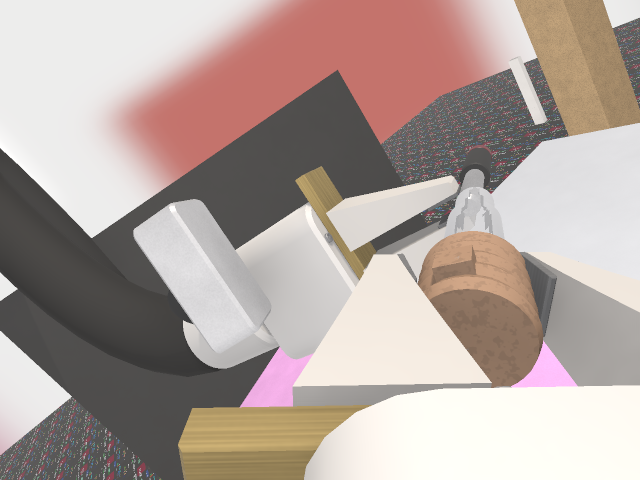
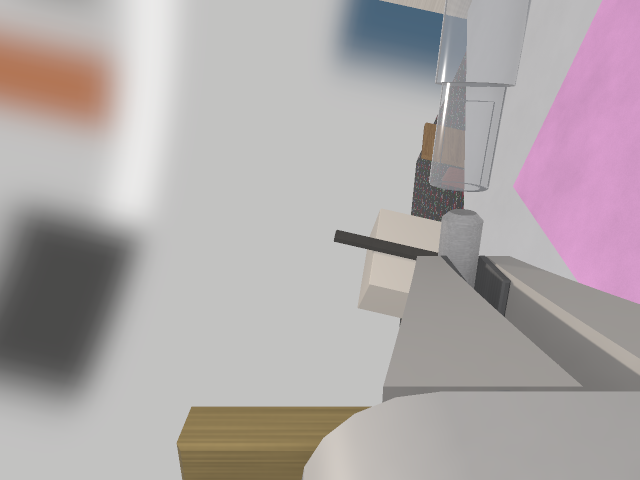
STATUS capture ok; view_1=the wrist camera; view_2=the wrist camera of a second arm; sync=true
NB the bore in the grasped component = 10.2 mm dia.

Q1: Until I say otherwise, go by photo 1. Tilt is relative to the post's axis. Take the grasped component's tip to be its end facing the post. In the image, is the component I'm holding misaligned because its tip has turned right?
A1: No

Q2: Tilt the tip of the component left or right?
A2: Right

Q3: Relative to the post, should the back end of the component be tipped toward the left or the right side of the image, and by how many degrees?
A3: Toward the left side, 2.3 degrees

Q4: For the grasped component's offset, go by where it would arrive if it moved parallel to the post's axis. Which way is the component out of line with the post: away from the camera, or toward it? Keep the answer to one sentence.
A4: It is out of line toward the camera.

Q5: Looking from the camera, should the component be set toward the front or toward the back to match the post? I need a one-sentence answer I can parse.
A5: It should be set toward the back.

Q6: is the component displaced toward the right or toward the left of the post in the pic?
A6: toward the right
